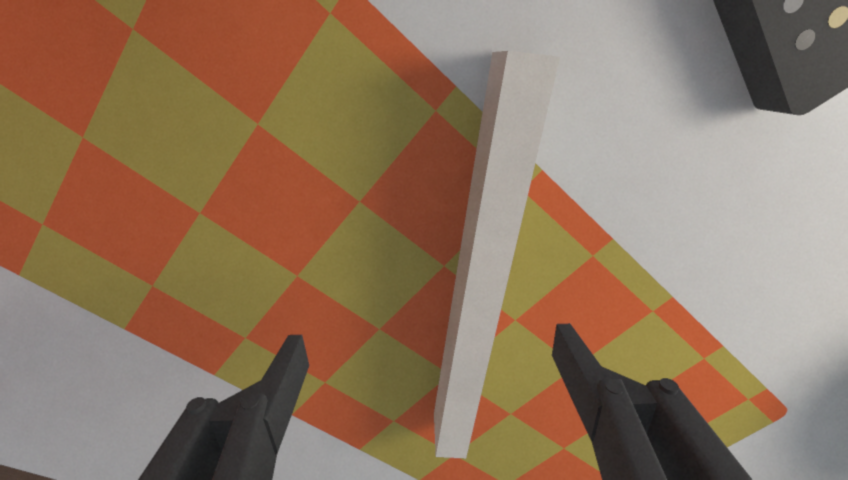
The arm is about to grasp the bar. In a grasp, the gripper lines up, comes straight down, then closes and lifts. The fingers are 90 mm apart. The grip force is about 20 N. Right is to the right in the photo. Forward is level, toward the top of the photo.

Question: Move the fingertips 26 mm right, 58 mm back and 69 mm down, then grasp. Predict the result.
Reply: It's held firmly, and lifts cleanly.

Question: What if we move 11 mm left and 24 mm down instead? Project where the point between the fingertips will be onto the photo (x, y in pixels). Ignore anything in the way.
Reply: [402, 305]

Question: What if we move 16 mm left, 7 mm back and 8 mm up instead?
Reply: [385, 376]

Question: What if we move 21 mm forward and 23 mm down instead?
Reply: [427, 264]
